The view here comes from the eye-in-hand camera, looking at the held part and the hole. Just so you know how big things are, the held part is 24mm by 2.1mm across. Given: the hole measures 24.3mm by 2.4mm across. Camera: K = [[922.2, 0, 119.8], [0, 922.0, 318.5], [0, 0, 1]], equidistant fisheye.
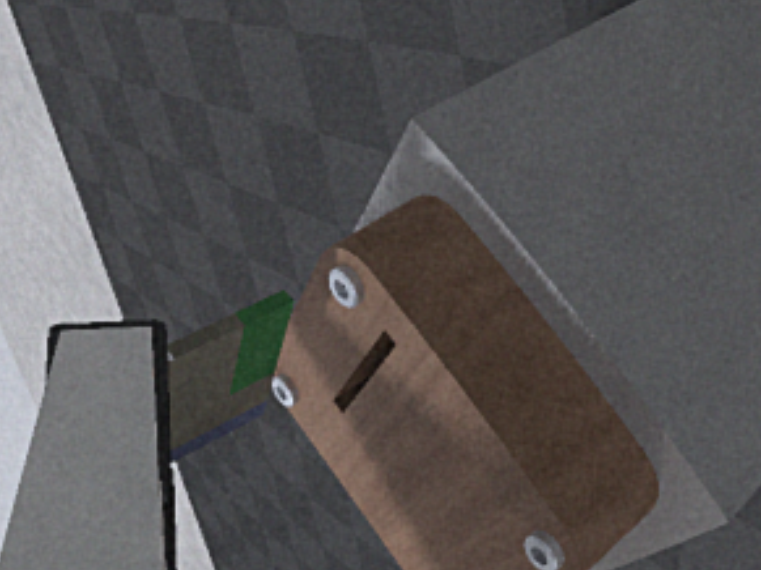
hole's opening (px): (361, 375)
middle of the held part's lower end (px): (274, 356)
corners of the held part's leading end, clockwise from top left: (284, 289), (295, 300), (264, 414), (255, 403)
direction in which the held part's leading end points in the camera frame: [0.85, -0.38, 0.36]
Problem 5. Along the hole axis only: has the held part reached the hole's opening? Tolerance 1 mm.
no
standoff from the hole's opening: 8 mm
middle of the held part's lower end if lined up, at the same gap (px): (312, 407)
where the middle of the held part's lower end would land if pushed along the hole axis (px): (323, 325)
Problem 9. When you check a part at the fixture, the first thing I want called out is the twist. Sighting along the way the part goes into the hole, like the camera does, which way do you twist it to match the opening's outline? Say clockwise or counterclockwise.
clockwise
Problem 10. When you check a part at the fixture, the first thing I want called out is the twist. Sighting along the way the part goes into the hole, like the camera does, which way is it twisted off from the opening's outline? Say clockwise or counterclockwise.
counterclockwise
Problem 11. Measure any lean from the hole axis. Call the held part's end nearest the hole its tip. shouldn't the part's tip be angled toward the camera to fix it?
yes
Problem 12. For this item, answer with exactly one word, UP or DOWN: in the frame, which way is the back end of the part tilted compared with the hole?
UP
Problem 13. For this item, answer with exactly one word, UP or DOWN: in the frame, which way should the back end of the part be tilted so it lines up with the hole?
DOWN
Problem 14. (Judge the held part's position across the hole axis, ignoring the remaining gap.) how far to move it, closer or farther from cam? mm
closer, 2 mm
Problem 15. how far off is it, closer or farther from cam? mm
farther, 2 mm
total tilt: 7.2°
